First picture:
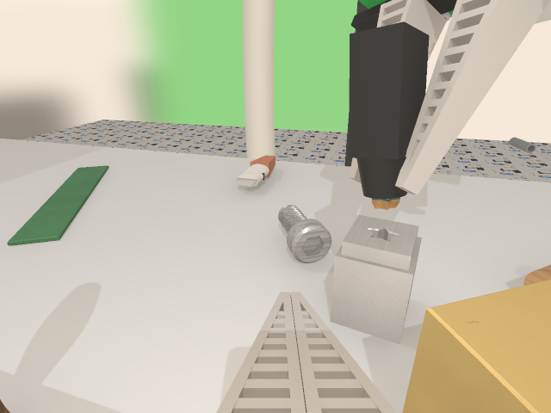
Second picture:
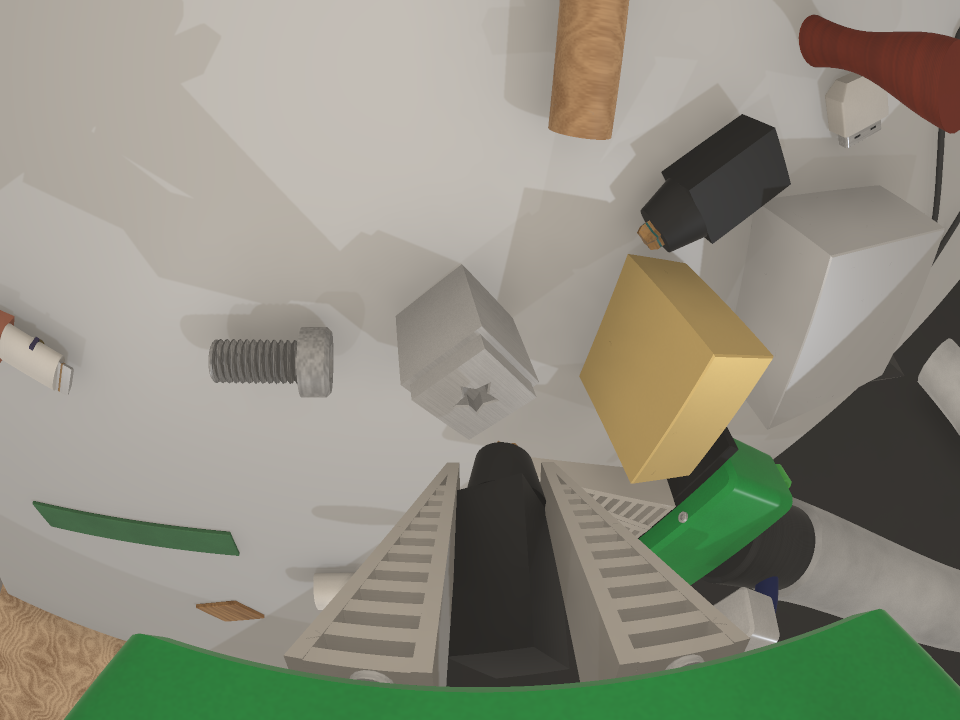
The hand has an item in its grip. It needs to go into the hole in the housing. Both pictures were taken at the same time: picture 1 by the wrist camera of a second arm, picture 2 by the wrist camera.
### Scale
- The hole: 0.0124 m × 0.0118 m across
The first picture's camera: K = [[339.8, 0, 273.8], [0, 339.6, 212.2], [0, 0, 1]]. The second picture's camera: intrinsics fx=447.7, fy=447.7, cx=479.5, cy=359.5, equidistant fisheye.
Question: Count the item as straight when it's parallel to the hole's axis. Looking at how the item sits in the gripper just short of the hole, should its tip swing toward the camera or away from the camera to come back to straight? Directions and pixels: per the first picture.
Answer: Its tip should swing 9.8° away from the camera.
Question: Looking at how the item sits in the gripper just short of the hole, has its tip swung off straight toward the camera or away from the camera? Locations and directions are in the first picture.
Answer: Its tip has swung 9.8° toward the camera.
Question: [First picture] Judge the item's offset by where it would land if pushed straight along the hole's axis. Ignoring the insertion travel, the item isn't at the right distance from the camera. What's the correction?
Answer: Move it farther from the camera.
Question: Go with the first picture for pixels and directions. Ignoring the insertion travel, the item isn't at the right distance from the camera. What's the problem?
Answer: It's too close to the camera.
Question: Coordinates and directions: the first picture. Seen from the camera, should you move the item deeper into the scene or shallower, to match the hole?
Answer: Deeper
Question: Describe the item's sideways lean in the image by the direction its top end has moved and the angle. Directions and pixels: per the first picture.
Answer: Left, 5.4°
